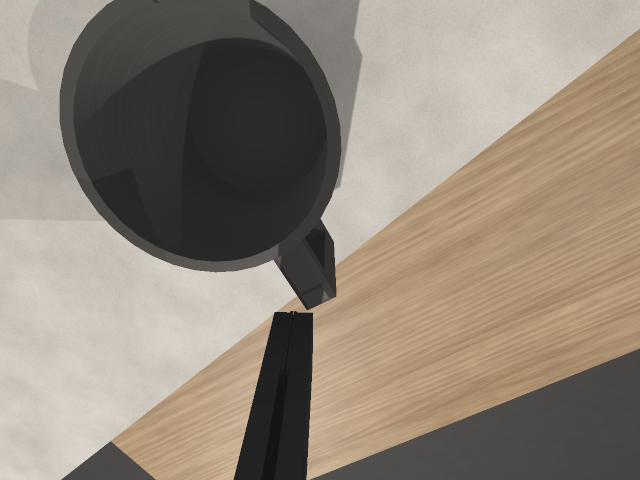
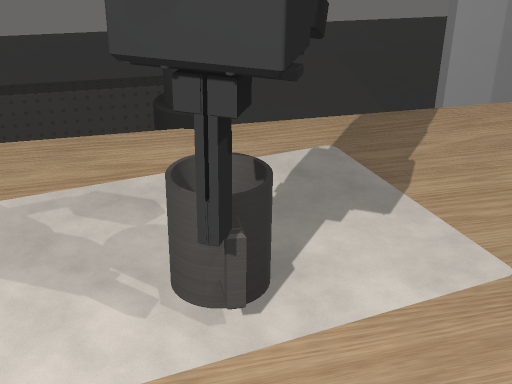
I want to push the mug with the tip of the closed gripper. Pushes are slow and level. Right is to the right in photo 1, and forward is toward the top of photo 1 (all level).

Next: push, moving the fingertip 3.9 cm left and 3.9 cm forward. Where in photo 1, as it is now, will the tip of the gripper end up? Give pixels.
(165, 233)

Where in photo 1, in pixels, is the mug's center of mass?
(252, 146)

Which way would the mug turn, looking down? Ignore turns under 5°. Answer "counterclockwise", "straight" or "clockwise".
clockwise
